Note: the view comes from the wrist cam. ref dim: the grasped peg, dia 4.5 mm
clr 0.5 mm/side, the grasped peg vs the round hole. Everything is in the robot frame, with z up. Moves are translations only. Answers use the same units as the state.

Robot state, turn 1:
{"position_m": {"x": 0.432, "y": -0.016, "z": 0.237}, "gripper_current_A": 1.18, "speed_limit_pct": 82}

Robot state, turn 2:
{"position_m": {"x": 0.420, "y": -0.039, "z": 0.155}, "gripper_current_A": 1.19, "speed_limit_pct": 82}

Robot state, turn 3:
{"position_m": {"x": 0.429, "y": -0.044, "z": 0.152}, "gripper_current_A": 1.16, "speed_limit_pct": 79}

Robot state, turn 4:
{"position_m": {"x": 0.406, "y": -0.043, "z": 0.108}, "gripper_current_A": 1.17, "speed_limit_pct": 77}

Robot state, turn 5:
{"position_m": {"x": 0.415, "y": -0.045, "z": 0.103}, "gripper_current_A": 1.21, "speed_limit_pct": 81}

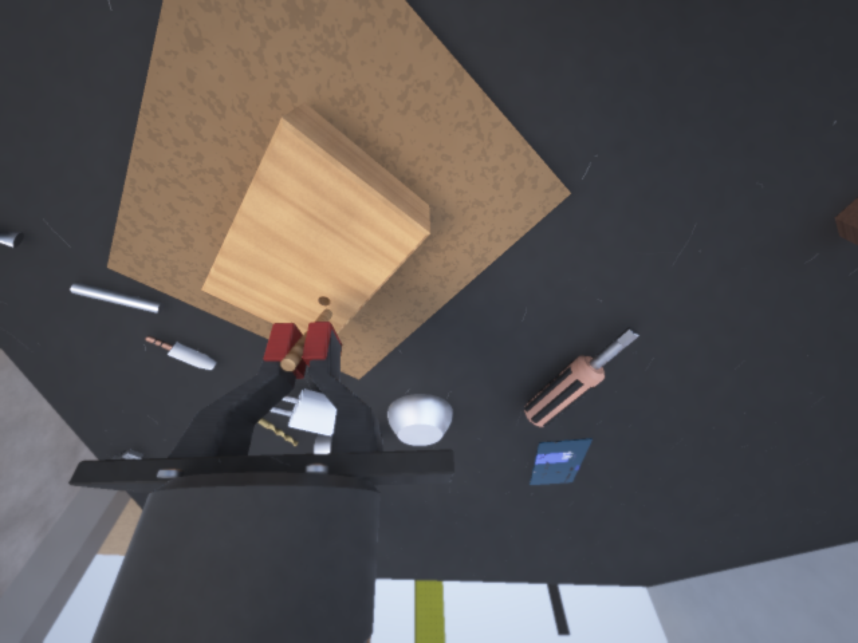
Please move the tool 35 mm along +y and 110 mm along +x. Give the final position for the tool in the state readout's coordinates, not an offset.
{"x": 0.525, "y": -0.010, "z": 0.103}

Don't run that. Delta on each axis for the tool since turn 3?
{"x": -0.014, "y": -0.001, "z": -0.049}

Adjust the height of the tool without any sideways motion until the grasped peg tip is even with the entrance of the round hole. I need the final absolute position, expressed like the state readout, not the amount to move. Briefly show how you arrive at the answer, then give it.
Now at {"x": 0.415, "y": -0.045, "z": 0.103}
Move by {"x": 0.000, "y": 0.000, "z": -0.006}
x: 0.415 + 0.000 = 0.415
y: -0.045 + 0.000 = -0.045
z: 0.103 - 0.006 = 0.097
Answer: {"x": 0.415, "y": -0.045, "z": 0.097}
